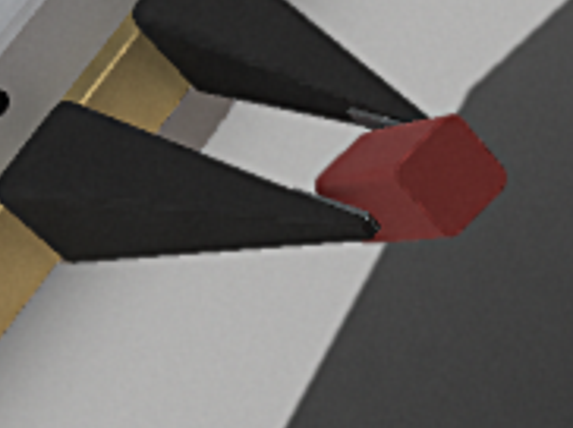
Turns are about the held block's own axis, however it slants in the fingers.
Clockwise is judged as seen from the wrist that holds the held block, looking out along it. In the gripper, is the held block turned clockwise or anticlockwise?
anticlockwise
